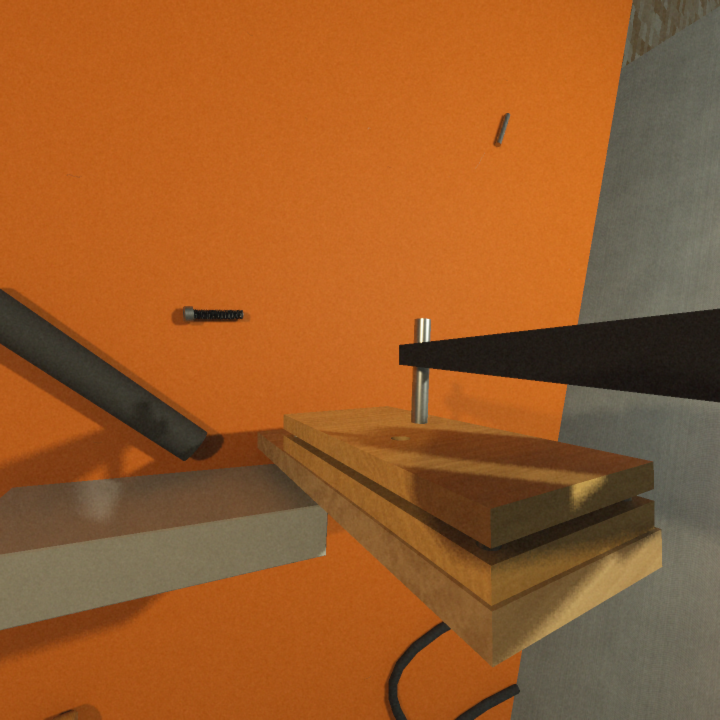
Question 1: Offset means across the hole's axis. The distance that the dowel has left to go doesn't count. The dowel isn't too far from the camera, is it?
No, it isn't.
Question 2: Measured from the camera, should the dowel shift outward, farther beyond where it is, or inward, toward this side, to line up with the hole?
Outward
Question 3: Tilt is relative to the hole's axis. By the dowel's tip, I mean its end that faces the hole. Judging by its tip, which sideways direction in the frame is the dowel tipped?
Left
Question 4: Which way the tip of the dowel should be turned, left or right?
It should be turned to the right.
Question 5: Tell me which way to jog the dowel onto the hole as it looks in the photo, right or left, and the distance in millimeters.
Left, 6.2 millimeters
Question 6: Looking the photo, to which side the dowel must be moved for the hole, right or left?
Left
